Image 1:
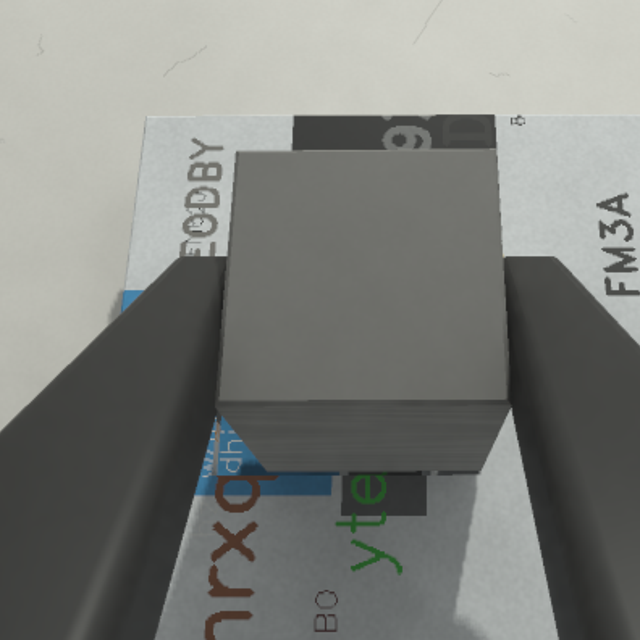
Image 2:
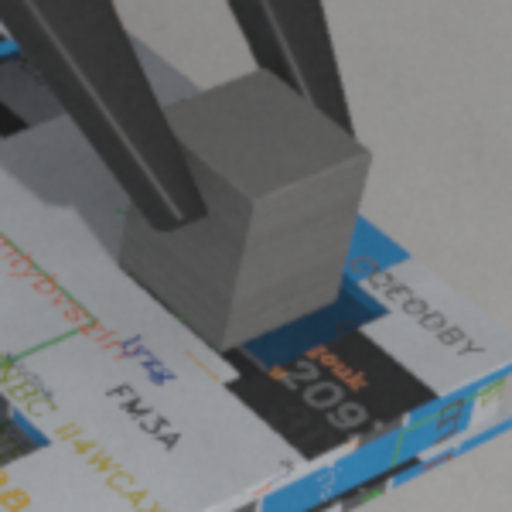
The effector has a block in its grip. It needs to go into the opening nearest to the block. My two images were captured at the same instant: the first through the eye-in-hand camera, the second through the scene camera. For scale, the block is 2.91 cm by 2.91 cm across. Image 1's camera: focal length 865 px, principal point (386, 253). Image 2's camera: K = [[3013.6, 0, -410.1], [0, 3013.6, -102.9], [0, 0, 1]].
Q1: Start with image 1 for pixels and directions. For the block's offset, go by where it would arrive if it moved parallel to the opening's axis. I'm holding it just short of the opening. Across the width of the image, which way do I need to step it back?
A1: To the left.
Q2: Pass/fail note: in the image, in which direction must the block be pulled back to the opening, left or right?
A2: Left
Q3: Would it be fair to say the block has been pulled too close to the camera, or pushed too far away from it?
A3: pulled
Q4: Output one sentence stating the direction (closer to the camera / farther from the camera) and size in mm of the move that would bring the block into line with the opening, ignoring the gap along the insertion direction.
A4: Move it 4 mm farther from the camera.
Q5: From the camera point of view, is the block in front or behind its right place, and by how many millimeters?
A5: In front, 4 mm
